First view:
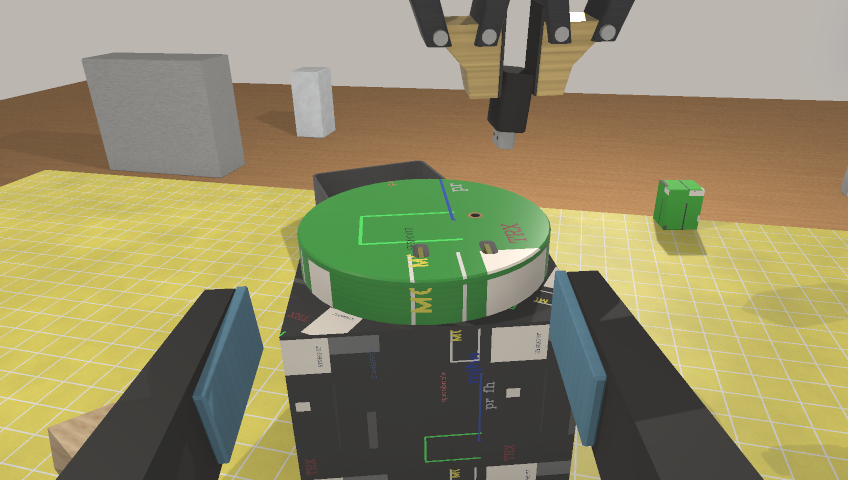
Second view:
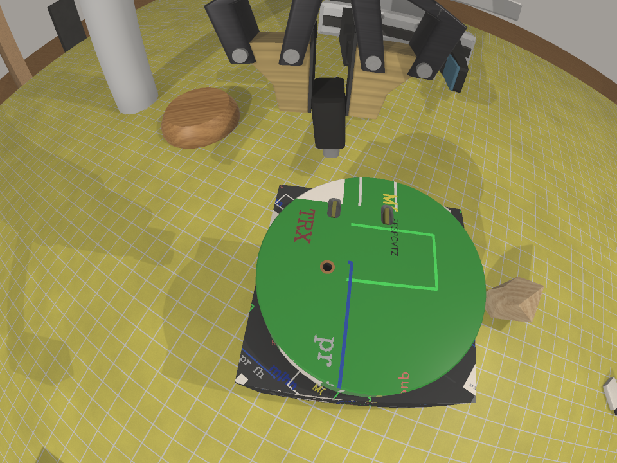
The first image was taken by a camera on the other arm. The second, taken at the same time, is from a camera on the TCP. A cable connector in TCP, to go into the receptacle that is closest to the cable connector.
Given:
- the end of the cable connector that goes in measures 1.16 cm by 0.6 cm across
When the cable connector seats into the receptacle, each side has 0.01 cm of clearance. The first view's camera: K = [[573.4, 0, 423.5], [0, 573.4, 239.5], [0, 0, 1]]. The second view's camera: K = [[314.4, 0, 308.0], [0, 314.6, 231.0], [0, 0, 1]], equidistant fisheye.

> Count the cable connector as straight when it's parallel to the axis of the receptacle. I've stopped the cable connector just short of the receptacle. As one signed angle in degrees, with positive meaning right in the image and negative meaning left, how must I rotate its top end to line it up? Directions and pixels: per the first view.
-6°
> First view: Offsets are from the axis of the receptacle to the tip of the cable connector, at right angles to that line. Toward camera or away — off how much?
2.4 mm away from the camera.
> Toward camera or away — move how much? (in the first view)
2.4 mm toward the camera.
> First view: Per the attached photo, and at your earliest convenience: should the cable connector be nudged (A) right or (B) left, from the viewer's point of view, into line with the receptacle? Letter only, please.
B
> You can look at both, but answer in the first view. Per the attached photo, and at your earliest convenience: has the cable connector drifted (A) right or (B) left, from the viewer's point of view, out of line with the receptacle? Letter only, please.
A
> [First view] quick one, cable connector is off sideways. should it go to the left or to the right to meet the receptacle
to the left
